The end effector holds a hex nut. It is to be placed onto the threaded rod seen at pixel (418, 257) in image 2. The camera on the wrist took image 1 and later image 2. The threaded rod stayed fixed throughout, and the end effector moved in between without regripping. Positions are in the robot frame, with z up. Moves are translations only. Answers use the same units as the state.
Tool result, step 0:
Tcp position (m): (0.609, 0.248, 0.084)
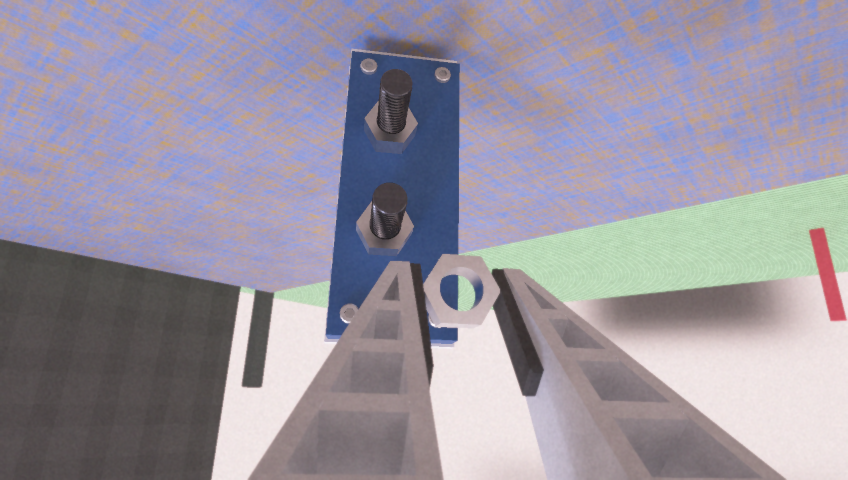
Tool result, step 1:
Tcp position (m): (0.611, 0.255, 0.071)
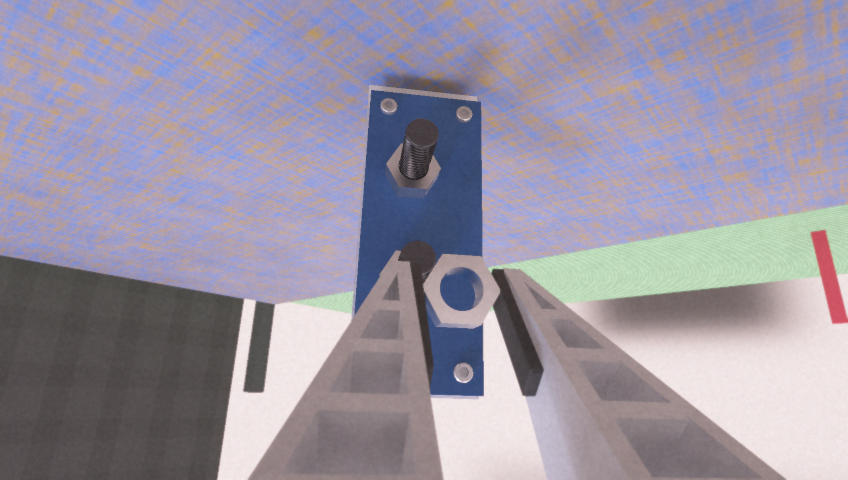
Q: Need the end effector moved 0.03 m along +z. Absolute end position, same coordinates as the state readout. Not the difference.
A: (0.611, 0.255, 0.101)

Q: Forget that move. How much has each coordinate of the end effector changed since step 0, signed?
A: (0.002, 0.007, -0.013)
